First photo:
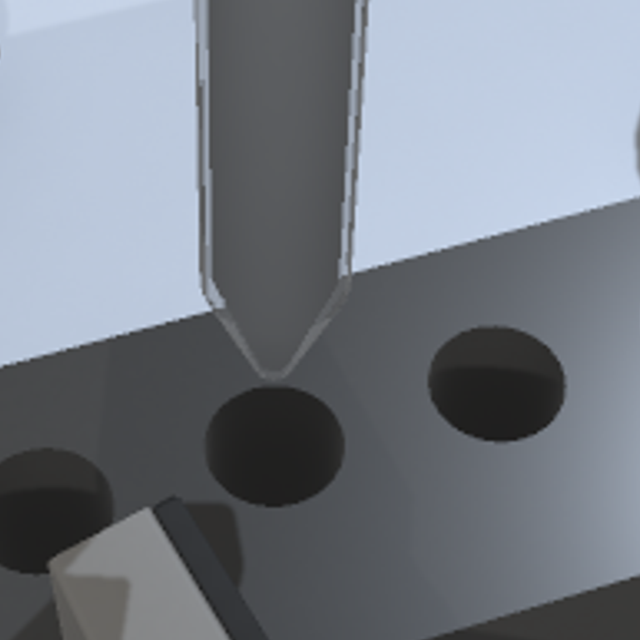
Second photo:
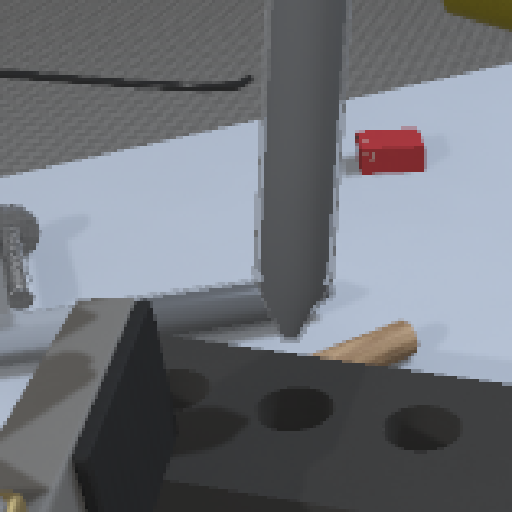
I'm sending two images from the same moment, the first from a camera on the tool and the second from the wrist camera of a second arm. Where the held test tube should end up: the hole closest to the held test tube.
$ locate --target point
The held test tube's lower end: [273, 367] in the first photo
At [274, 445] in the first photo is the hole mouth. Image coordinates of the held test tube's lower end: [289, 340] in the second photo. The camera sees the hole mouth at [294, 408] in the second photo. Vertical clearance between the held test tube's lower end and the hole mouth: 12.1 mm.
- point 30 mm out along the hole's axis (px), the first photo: [271, 229]
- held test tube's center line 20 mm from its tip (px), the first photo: [277, 182]
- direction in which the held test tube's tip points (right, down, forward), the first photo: [-0.03, 0.65, 0.76]
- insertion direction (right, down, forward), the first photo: [-0.01, 0.54, 0.84]
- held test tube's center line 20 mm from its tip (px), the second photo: [297, 212]
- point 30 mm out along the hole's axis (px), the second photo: [282, 230]
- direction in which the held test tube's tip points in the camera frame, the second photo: [-0.12, 0.93, 0.35]
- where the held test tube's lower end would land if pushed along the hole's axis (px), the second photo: [294, 408]
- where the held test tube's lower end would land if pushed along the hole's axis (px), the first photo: [274, 445]
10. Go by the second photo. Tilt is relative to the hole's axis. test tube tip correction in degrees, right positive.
6
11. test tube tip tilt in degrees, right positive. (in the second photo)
-6
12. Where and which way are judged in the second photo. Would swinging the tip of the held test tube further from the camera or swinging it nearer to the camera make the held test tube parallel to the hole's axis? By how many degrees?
5° further
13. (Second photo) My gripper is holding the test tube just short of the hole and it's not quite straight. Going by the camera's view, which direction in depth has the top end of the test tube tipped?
Away from the camera
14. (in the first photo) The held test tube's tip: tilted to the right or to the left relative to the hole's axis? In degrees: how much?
1° left
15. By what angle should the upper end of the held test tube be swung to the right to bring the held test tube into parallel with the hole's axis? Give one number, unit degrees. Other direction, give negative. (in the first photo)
-1
